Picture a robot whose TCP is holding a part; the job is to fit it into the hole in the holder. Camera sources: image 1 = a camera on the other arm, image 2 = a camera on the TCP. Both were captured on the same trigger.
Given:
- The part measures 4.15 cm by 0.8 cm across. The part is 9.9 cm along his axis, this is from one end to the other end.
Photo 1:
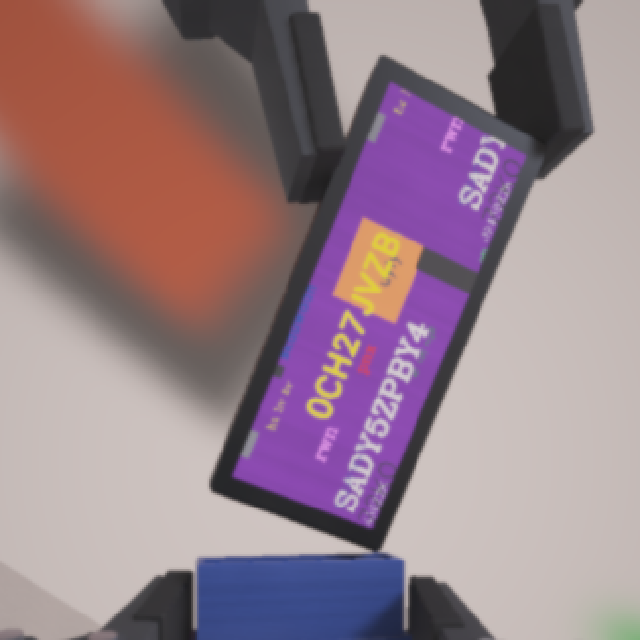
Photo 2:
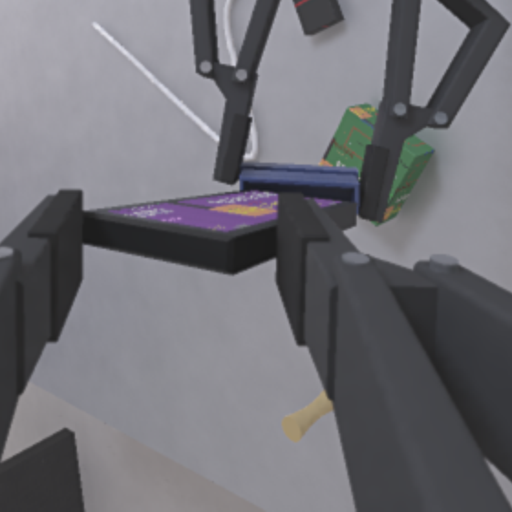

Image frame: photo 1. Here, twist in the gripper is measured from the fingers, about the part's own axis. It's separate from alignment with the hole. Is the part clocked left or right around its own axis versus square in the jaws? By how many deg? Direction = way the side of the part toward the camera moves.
Left, 3°
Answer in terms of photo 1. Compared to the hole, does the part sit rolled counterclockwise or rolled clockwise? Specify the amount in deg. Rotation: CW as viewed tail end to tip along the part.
0°
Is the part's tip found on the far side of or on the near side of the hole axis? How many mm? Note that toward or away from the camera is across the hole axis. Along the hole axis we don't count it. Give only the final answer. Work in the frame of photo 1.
Far side, 2 mm
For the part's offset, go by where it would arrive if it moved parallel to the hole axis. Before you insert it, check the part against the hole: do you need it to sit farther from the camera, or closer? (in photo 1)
Closer
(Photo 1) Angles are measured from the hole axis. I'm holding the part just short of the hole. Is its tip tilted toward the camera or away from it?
Away from the camera.
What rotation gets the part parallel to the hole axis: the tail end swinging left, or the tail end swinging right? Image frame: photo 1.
Left
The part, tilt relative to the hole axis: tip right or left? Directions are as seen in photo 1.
Left
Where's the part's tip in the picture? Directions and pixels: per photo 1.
(293, 520)
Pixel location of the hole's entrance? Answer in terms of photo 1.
(299, 557)
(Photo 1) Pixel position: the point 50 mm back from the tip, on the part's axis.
(376, 314)
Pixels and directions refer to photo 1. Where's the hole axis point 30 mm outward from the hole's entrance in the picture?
(299, 424)
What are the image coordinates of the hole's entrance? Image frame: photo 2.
(298, 195)
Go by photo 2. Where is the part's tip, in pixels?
(301, 206)
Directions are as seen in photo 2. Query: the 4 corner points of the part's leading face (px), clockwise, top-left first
(252, 192), (354, 205), (354, 222), (251, 207)
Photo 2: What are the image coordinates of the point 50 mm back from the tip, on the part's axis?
(242, 219)
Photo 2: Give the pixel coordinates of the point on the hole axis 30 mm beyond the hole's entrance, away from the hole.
(298, 216)
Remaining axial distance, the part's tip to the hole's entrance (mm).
8 mm
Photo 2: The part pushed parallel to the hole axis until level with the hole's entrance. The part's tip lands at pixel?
(300, 201)
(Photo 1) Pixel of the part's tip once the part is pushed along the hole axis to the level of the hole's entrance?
(293, 556)
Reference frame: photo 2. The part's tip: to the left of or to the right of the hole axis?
Right
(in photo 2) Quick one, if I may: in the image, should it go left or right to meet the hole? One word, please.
left
